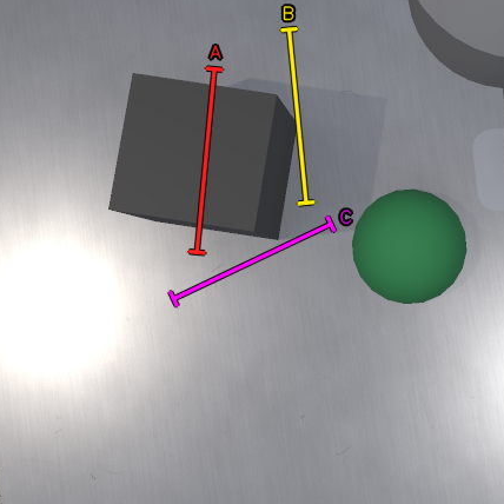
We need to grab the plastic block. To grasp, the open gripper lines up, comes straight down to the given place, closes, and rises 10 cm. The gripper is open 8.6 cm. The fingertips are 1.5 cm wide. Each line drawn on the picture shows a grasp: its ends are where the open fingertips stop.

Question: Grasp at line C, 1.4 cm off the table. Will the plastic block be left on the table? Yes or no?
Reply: Yes
